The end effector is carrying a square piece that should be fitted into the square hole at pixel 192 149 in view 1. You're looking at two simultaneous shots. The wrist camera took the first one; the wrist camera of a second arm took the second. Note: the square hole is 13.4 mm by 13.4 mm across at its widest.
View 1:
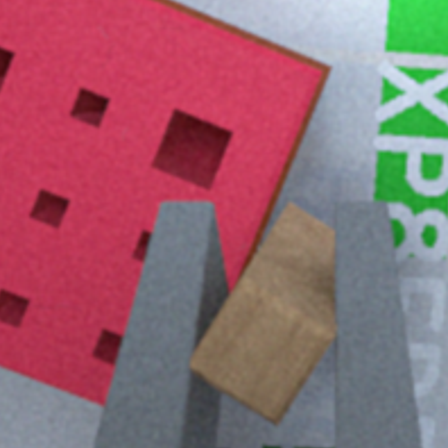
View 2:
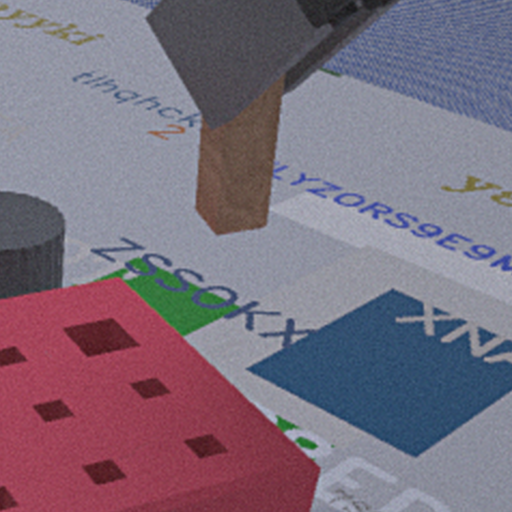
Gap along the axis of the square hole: 24.9 mm
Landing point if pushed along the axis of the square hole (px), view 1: (300, 219)
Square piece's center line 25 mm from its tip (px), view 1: (287, 279)
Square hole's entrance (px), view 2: (100, 336)
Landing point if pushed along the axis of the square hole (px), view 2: (214, 325)
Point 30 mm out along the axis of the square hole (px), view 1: (166, 166)
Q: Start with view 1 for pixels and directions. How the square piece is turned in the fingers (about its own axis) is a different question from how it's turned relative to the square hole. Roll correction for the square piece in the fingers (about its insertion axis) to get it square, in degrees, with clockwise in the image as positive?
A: -32°
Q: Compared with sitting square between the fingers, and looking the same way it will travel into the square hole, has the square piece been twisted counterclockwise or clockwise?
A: clockwise
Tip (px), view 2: (230, 221)
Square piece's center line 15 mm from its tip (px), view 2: (236, 151)
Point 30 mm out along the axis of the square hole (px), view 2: (110, 206)
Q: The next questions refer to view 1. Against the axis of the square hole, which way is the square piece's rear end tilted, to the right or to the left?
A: Left
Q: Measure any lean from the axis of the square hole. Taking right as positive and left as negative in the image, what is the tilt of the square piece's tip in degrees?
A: 4°
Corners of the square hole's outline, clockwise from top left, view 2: (60, 328), (113, 317), (141, 345), (87, 357)
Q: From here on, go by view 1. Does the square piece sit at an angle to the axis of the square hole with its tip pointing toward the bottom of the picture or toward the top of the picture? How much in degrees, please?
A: 1° down
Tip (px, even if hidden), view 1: (299, 245)
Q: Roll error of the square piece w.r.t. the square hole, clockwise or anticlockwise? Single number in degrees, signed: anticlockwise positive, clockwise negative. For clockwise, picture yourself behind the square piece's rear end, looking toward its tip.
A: -10
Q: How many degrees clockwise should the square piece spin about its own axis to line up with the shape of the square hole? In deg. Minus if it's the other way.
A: -10
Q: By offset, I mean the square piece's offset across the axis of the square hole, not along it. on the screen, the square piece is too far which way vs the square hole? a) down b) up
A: a
